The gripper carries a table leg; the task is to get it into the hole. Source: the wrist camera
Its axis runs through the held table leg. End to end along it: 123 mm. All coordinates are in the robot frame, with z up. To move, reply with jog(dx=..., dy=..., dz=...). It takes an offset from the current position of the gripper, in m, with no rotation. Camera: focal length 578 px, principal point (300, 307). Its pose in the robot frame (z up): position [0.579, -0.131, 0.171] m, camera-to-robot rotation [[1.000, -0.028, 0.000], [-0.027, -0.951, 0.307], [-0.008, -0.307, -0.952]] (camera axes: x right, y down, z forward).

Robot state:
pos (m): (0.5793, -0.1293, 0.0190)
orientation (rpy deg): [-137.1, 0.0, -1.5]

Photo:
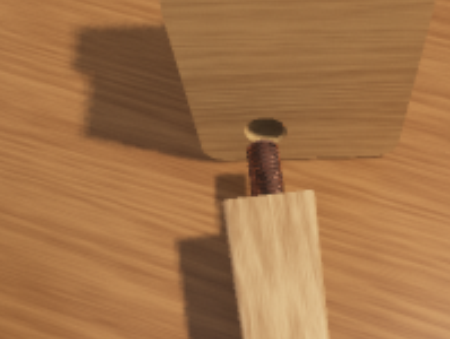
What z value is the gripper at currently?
0.0190

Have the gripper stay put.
jog(dx=0.0000, dy=0.0000, dz=0.0000)

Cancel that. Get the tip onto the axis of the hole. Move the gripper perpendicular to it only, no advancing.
jog(dx=0.0009, dy=0.0000, dz=-0.0032)
